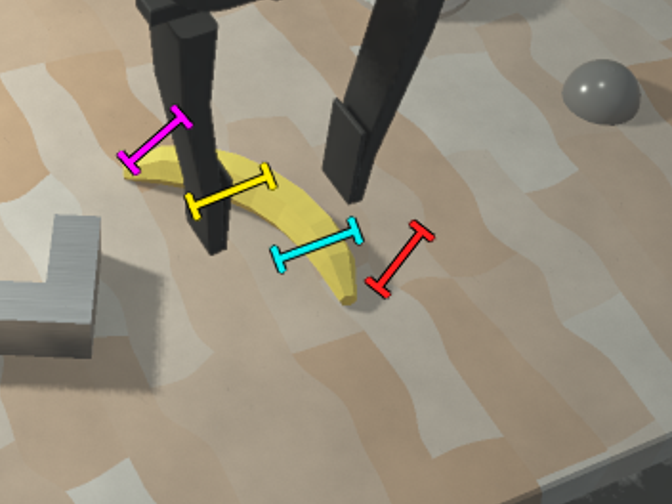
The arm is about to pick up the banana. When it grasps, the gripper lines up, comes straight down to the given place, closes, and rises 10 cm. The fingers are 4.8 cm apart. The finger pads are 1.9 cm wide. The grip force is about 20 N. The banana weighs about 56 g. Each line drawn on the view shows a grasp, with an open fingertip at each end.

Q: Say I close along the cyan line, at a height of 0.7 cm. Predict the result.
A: It's held firmly, and lifts cleanly.
